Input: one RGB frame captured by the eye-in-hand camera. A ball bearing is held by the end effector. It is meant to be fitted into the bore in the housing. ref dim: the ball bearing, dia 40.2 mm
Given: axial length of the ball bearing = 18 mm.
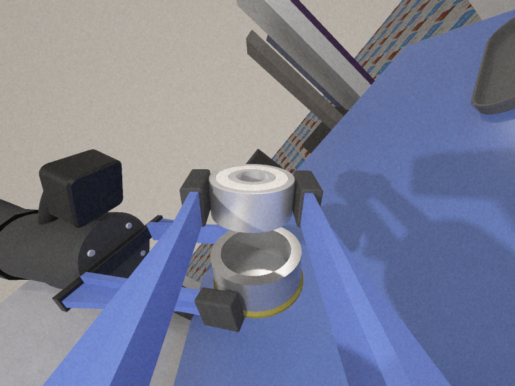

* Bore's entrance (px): (255, 248)
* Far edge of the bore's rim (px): (253, 228)
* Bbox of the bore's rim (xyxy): [220, 228, 291, 275]
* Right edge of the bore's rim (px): (290, 245)
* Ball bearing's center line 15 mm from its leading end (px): (251, 182)
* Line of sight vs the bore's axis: 49.7 deg
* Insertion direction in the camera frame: [0.07, 0.89, 0.45]
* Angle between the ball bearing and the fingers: 94.4 deg
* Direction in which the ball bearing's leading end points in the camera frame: [-0.02, 0.91, 0.40]
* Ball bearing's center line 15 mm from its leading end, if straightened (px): (249, 183)
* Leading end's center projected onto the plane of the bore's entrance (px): (255, 255)

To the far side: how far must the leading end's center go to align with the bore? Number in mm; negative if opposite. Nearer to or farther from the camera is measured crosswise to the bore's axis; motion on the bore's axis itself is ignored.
5.8

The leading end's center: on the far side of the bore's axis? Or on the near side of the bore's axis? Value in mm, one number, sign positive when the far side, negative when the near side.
-5.8

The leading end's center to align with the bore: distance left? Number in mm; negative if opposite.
-0.4

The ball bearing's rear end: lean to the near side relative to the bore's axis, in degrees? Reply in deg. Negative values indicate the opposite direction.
-2.5

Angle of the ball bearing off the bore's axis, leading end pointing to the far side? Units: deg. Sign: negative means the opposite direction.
-2.5
